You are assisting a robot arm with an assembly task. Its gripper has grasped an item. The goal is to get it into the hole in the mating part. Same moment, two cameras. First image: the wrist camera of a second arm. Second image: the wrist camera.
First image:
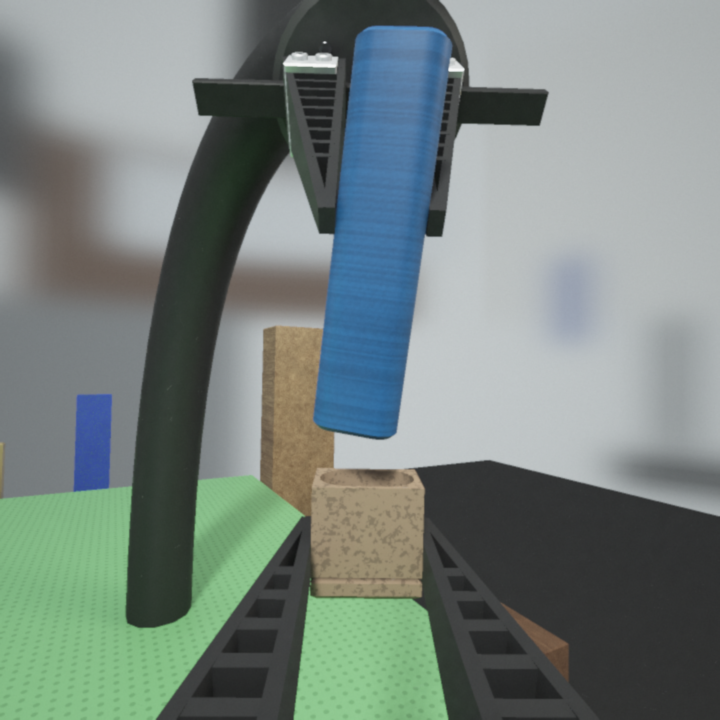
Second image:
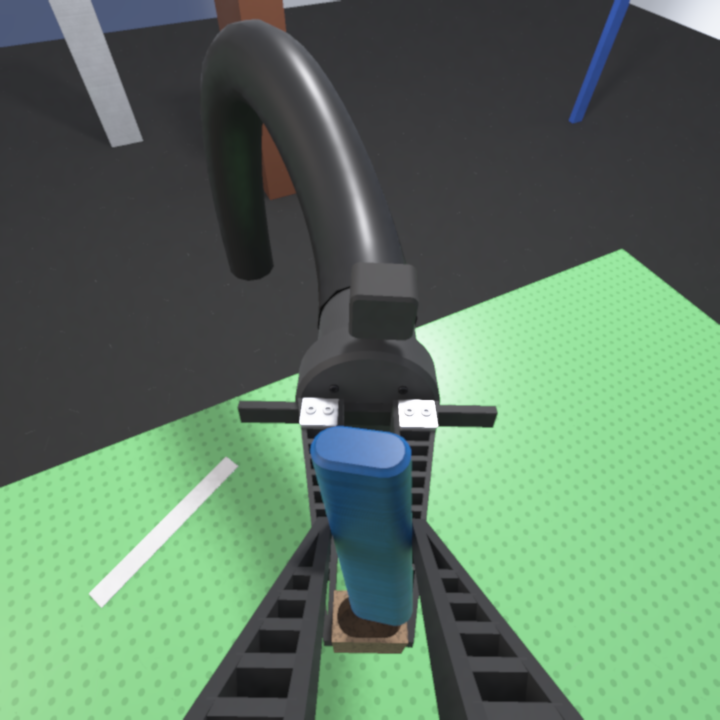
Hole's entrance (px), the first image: [367, 477]
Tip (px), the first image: [354, 430]
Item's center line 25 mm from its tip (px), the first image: [368, 320]
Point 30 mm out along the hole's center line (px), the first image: [369, 346]
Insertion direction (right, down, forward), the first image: [-0.02, 1.00, 0.04]
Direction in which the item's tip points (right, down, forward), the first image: [-0.12, 0.98, 0.16]
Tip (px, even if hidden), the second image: [381, 605]
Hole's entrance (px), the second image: [369, 615]
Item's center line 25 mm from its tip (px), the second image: [376, 571]
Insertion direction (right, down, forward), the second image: [-0.02, 0.65, 0.76]
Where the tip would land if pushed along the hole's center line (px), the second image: [379, 613]
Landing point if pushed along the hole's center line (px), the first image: [353, 478]
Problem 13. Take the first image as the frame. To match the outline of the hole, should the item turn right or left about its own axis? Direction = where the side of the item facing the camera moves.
Right
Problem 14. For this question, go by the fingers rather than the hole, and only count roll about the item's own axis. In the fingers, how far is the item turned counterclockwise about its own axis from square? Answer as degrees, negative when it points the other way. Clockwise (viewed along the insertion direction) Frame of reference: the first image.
-12
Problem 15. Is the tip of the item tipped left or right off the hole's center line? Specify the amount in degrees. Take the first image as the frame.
6° left
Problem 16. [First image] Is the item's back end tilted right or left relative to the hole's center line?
Right
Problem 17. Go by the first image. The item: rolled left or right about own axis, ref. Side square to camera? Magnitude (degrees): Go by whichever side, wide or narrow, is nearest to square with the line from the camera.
10° left
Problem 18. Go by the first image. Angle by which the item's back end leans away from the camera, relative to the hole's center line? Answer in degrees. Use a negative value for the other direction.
-7
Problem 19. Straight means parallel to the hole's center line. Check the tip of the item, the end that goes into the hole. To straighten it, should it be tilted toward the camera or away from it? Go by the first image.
Toward the camera
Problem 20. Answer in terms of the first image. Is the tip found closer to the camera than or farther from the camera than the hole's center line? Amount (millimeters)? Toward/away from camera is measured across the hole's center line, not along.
0.9 mm closer
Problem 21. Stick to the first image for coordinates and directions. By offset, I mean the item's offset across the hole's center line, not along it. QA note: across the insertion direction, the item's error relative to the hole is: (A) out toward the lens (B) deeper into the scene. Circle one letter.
A
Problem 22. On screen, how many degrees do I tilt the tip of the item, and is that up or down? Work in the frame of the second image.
7°, up
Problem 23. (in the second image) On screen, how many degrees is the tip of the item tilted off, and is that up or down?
7°, down
